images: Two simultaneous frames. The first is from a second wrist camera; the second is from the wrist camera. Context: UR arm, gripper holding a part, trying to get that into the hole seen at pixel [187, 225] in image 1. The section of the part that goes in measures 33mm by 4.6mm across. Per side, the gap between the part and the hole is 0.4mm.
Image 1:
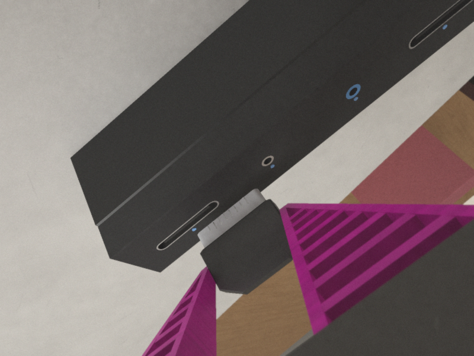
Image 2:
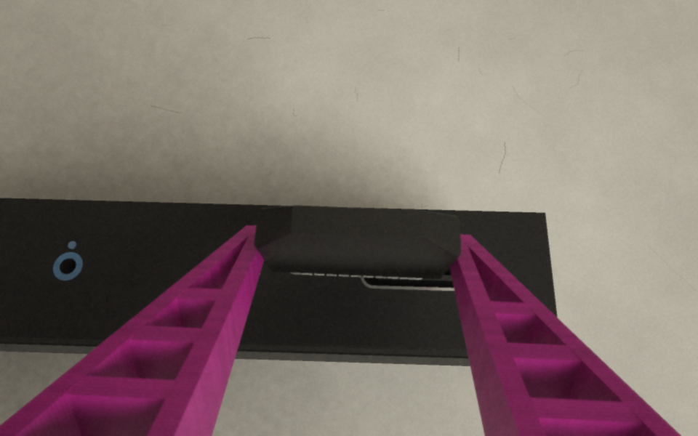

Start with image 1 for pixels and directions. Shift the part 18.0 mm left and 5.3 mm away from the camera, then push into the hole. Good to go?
Yes. It's already straight, so go ahead.
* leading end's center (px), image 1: [227, 212]
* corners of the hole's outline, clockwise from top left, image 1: [156, 247], [213, 200], [218, 204], [163, 249]
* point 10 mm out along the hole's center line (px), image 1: [197, 243]
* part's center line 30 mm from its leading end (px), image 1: [263, 269]
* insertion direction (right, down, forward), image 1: [-0.48, -0.69, 0.55]
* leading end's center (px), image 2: [356, 267]
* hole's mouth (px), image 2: [431, 276]
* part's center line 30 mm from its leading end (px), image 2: [358, 227]
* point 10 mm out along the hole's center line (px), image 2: [438, 267]
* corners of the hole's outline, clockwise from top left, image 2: [364, 264], [497, 268], [498, 289], [364, 285]
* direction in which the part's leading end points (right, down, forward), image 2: [0.00, 0.33, 0.94]
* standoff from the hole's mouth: 7.5 mm
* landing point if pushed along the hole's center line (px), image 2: [356, 274]
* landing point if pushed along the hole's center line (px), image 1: [219, 199]
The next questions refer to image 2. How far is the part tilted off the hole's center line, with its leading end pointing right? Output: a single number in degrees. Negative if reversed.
0
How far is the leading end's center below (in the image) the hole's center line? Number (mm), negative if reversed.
-0.6
